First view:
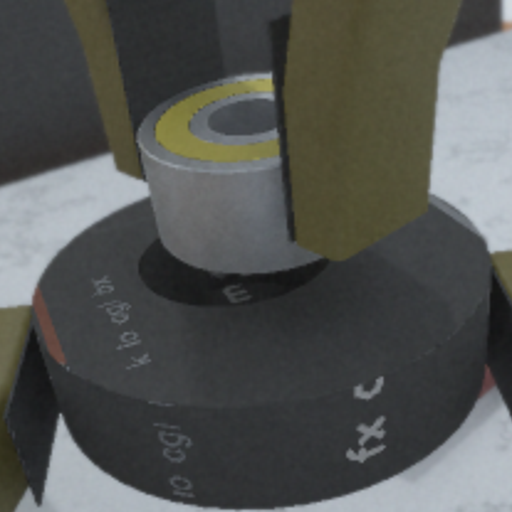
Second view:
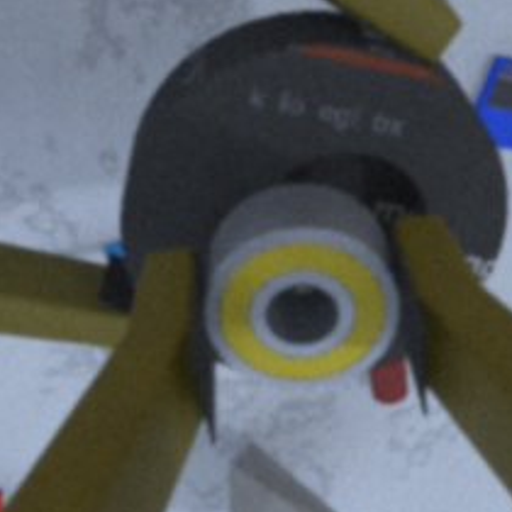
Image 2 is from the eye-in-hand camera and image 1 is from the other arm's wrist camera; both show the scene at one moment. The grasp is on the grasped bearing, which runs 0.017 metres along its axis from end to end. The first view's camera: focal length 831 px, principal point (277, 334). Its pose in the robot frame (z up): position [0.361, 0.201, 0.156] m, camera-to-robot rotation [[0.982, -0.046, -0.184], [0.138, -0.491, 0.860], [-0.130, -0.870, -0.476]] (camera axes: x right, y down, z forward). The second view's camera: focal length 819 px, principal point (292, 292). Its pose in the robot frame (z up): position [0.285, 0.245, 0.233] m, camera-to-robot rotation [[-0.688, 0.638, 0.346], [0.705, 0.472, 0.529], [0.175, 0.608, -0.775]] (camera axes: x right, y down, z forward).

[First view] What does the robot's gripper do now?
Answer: Tilt the grasped bearing's rear end 4° away from the camera, pivoting on its leading end. Move the grasped bearing 6 mm left and 8 mm away from the camera. Then slide it straight in.
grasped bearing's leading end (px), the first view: (263, 213)
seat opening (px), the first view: (235, 253)
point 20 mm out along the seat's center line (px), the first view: (220, 147)
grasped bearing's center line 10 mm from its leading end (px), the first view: (255, 158)
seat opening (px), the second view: (342, 230)
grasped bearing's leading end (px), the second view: (299, 265)
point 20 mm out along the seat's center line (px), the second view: (356, 288)
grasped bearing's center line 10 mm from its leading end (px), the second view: (300, 293)
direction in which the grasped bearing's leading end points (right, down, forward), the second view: [-0.02, -0.55, 0.84]
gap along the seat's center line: 11 mm
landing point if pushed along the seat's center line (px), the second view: (294, 234)
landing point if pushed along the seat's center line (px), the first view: (270, 271)
